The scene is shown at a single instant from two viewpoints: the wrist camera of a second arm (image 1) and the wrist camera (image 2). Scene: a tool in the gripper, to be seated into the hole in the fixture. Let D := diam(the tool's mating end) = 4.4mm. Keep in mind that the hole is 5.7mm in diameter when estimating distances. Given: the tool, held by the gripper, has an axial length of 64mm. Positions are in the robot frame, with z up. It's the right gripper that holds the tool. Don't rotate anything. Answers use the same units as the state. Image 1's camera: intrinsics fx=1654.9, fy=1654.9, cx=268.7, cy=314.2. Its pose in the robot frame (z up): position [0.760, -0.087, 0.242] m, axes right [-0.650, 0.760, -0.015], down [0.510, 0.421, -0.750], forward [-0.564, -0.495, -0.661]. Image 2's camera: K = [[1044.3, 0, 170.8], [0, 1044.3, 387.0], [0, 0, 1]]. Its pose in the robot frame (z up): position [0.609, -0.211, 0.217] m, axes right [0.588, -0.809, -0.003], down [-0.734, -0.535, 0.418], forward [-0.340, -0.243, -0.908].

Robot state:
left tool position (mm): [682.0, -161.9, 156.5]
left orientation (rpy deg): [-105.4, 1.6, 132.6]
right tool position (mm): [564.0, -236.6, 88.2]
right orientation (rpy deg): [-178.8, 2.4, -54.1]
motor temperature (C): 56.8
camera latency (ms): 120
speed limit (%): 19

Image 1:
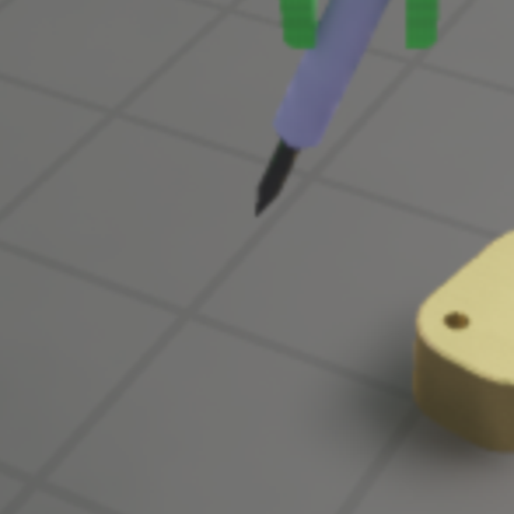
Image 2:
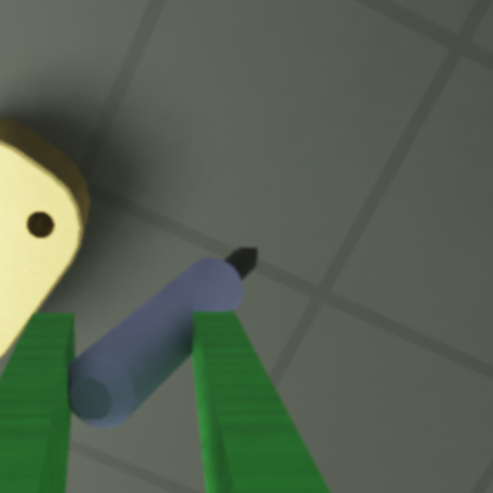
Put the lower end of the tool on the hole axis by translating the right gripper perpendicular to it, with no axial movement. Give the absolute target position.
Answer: [537.6, -206.7, 88.2]

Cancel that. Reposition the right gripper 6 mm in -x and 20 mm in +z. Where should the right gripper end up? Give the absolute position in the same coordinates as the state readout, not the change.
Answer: [558.0, -236.6, 108.2]
